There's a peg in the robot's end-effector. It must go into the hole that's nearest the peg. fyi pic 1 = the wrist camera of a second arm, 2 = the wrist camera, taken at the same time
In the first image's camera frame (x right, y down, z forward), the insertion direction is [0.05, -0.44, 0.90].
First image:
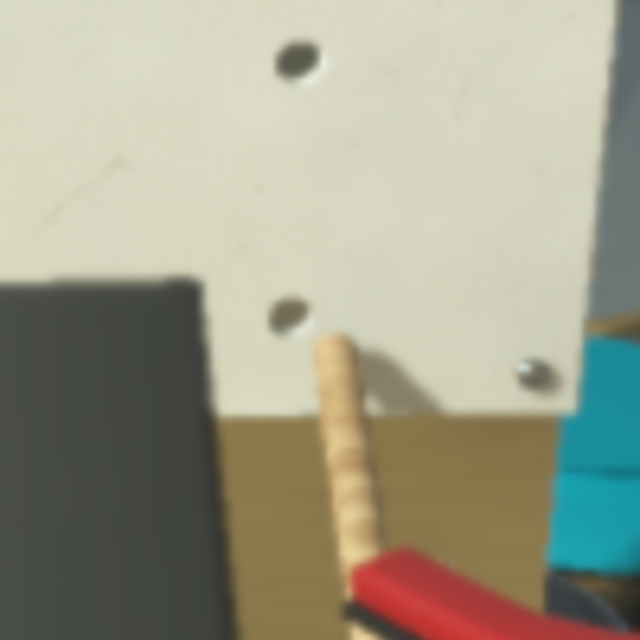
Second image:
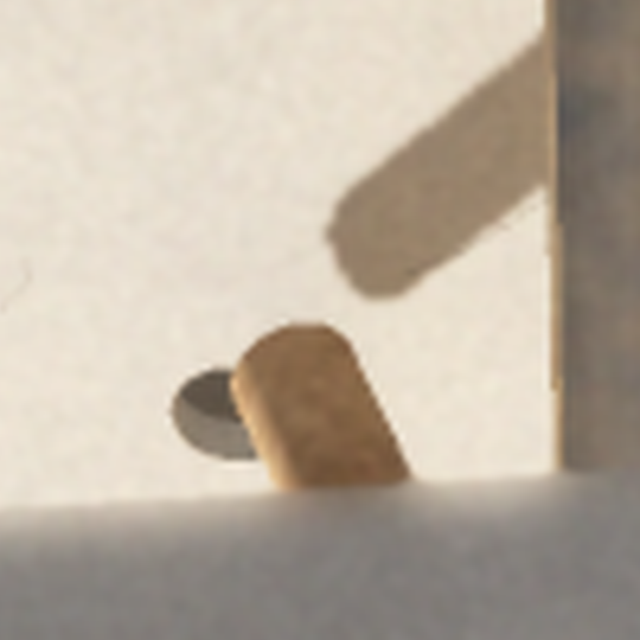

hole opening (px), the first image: (290, 318)
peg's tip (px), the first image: (334, 346)
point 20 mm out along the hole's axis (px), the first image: (309, 406)
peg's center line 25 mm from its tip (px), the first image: (360, 520)
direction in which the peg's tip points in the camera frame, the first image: [0.02, -0.69, 0.72]
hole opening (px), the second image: (236, 414)
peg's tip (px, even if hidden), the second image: (290, 366)
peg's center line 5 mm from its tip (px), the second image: (331, 454)
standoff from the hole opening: 2 mm
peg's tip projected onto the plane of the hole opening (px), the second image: (290, 325)
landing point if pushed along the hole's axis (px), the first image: (331, 336)
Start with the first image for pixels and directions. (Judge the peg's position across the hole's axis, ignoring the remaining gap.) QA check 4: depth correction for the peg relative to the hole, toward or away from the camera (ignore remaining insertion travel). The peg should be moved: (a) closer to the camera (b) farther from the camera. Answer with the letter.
a
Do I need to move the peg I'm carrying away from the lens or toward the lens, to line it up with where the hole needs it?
I need to move it toward the lens.
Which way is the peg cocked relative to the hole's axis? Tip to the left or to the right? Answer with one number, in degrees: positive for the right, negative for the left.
4
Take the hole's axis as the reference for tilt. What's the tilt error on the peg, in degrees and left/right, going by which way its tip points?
4° right
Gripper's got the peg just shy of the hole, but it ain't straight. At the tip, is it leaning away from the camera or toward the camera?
Toward
